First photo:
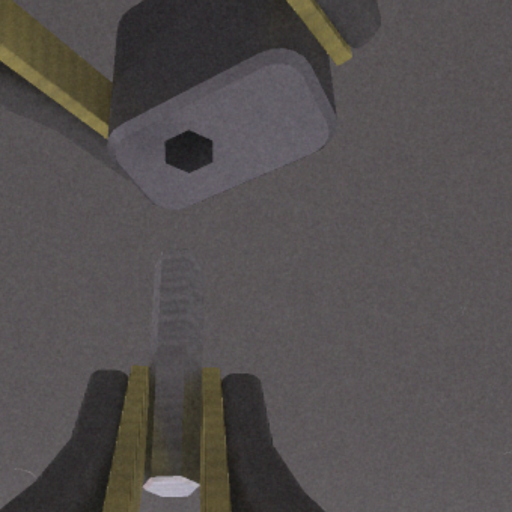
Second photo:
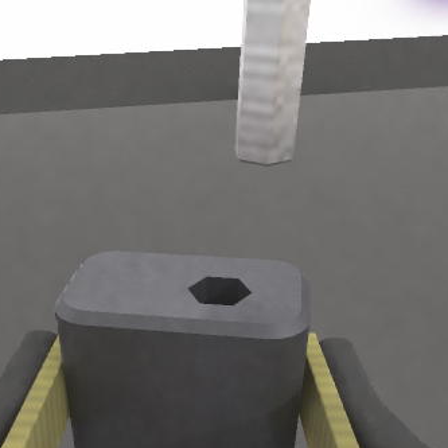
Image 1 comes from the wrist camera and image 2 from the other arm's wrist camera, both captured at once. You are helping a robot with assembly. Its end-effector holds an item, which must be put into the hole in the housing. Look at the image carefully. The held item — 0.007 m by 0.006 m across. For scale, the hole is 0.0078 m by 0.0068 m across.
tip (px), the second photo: [263, 157]
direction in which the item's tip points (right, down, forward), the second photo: [-0.01, 0.82, 0.57]
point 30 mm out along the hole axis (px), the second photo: [227, 5]
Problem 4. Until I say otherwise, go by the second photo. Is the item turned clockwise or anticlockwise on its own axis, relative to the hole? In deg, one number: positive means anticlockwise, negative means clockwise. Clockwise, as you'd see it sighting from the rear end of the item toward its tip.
-20.1
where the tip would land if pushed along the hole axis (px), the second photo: [255, 275]
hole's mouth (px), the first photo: [188, 152]
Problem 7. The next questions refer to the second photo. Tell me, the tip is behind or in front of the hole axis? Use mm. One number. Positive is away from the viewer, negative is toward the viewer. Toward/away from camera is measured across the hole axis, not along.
4.2
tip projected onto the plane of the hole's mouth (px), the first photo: [180, 183]
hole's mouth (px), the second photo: [219, 290]
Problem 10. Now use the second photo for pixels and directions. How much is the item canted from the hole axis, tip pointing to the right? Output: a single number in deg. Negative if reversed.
-1.3
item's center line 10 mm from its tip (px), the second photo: [271, 60]
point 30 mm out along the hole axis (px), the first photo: [186, 330]
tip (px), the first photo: [179, 261]
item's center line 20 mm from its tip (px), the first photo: [174, 388]
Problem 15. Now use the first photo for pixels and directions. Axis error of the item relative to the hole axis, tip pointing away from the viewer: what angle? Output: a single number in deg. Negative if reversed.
-1.0
